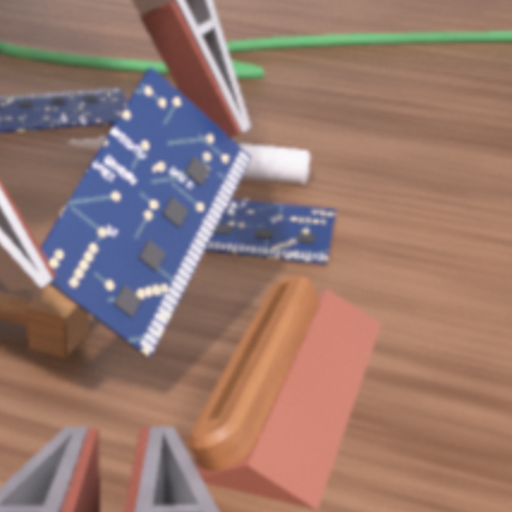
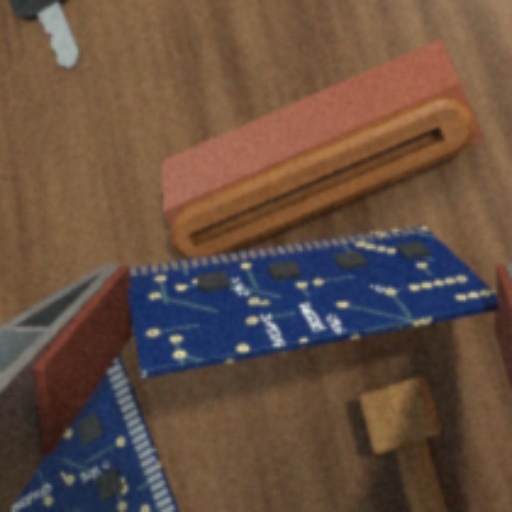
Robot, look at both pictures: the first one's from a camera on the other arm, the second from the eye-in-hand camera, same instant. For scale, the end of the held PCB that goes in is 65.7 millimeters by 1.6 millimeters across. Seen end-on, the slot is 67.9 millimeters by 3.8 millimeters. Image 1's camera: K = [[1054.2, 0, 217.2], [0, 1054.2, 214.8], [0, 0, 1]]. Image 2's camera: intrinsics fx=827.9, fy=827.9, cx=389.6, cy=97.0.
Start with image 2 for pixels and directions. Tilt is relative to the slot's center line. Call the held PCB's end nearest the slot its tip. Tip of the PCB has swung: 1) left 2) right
1
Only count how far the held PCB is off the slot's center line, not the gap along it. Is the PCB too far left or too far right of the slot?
left
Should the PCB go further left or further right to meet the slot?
right
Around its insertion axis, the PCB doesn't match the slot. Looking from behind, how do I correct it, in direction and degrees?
Counter-clockwise by 24°
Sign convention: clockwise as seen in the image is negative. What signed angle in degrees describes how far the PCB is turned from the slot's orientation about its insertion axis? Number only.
-24
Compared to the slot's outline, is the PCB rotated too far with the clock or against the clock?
with
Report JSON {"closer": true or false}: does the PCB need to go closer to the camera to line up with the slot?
{"closer": true}
